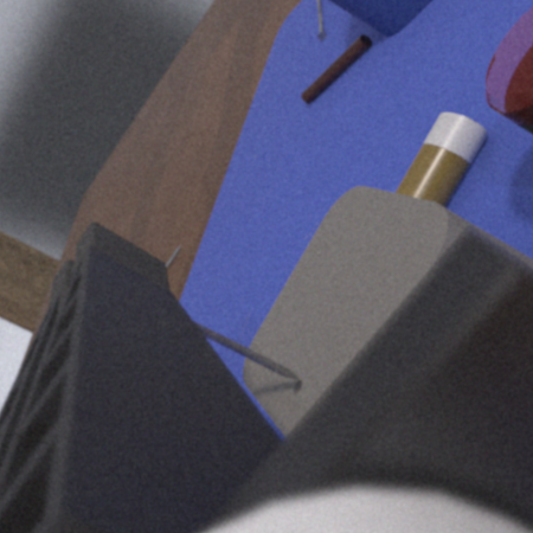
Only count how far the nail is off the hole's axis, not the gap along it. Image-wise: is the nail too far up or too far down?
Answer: Too far up
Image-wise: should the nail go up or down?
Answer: Down
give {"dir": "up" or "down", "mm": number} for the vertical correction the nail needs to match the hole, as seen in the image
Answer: {"dir": "down", "mm": 2}
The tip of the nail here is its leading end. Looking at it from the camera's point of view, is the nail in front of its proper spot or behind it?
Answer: front
